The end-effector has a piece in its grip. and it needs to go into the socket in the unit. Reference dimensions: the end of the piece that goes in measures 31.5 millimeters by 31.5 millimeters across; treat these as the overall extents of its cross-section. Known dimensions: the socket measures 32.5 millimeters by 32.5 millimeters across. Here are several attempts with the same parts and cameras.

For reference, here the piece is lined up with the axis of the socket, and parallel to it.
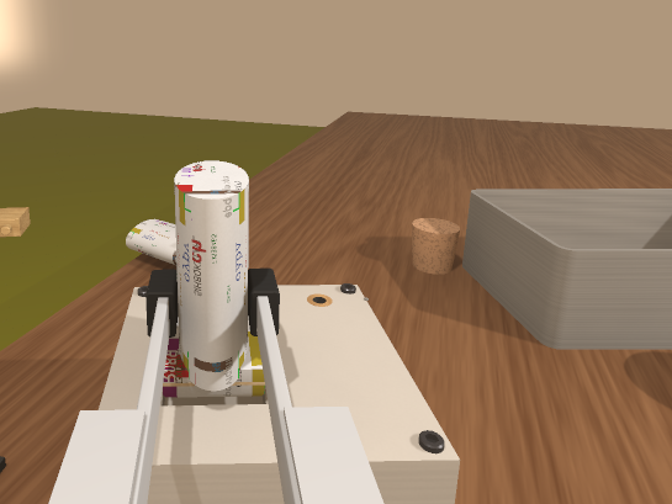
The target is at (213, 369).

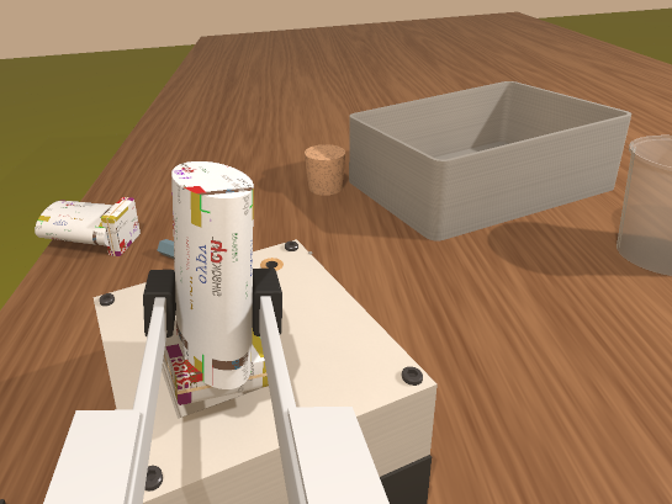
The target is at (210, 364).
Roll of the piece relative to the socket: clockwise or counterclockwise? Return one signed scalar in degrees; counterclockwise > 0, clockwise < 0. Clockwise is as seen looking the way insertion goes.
-1.9

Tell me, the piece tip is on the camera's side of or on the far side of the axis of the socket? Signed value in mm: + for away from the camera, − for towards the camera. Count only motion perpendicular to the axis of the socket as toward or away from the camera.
-9.1

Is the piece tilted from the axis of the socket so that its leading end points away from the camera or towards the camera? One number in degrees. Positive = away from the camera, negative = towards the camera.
-9.1

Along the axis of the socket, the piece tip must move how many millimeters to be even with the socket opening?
8.1 mm

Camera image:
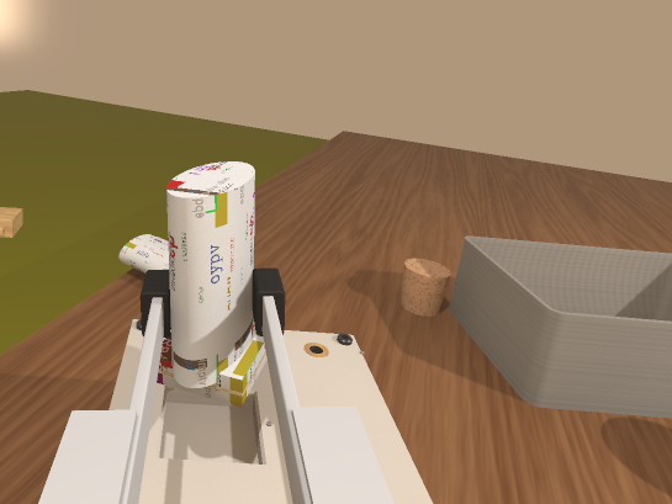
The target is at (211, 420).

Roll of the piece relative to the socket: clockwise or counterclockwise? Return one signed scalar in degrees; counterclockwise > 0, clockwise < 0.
-24.0

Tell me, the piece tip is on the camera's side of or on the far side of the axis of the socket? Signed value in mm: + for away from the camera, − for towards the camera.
3.3

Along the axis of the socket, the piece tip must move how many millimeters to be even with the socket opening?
18.8 mm

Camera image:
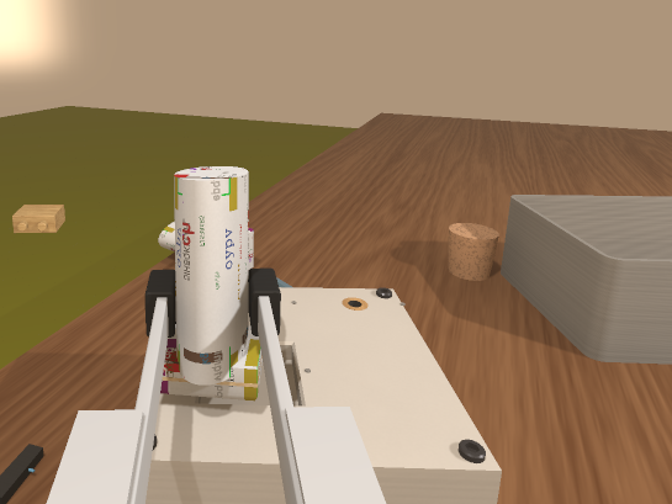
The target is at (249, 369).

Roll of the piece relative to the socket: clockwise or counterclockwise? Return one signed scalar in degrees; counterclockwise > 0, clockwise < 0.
-6.1

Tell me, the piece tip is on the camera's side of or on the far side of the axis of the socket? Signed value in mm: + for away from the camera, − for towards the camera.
-5.8

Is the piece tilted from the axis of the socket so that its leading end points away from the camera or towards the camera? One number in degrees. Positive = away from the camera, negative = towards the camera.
-9.2

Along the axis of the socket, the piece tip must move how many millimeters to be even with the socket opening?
2.8 mm

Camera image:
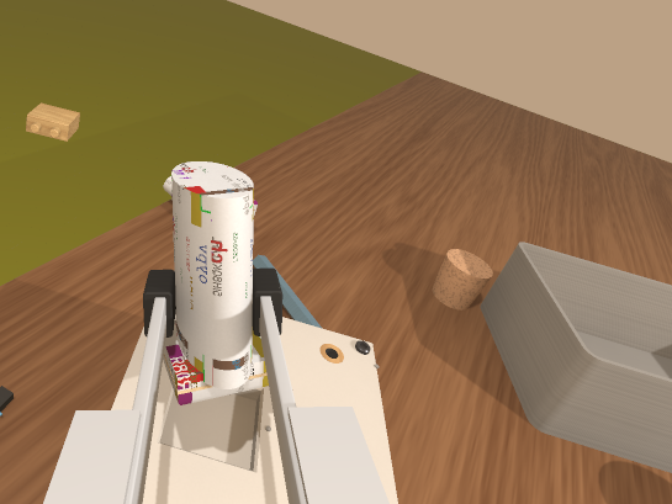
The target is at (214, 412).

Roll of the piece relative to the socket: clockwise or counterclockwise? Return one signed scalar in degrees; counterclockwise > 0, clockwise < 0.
25.0

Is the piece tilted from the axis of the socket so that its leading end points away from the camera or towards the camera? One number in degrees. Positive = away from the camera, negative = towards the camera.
-9.6

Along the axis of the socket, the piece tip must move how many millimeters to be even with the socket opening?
22.3 mm

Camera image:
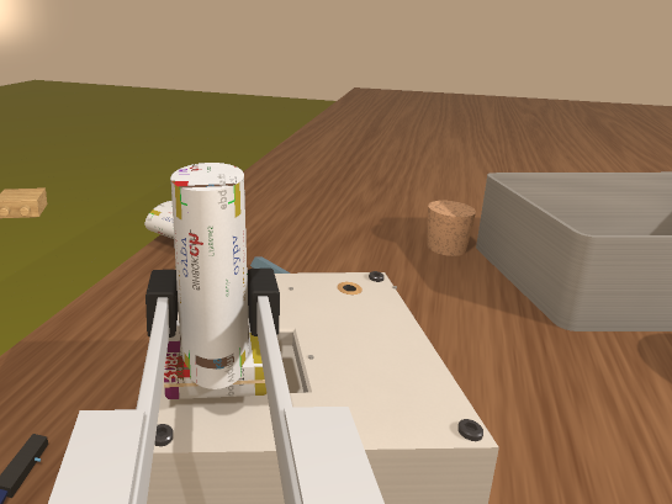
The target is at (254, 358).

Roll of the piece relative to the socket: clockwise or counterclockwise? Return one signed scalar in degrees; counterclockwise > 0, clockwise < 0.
0.0

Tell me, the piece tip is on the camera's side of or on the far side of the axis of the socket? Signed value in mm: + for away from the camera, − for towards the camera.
-9.2

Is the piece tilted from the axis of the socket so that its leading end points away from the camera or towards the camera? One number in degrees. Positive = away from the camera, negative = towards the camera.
-6.9

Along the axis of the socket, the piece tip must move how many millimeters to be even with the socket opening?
2.4 mm

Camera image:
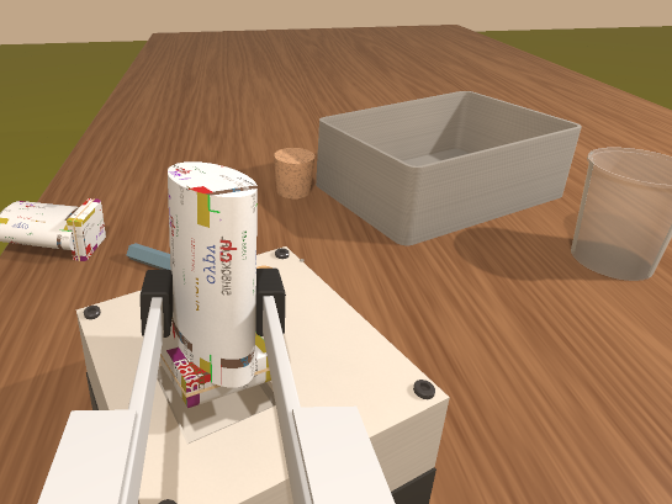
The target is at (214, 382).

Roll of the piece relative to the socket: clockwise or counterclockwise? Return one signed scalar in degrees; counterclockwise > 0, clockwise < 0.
0.7

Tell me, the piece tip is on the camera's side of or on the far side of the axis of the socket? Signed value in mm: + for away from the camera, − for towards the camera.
2.1

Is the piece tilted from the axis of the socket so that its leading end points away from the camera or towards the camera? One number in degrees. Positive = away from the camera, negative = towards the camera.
-10.1

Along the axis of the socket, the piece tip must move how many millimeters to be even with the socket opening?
5.2 mm

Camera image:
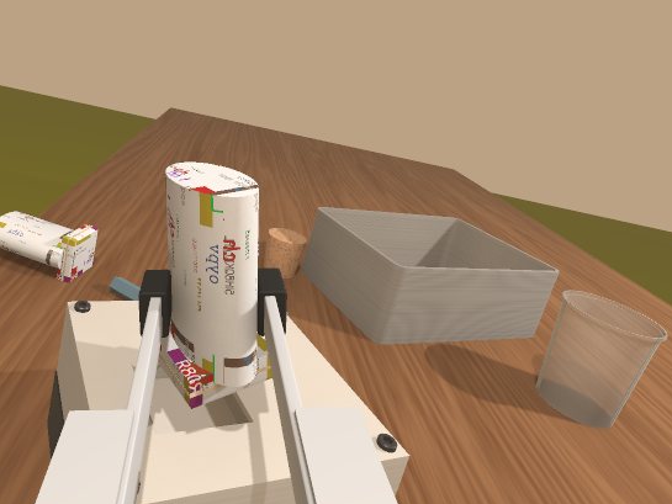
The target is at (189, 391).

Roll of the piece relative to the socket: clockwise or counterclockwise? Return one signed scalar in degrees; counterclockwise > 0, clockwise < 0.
6.7

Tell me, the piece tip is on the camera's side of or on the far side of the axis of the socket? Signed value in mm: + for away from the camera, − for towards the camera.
-1.9

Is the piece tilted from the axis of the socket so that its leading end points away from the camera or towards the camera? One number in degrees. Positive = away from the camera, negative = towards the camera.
1.6

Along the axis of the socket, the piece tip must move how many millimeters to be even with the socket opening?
12.9 mm
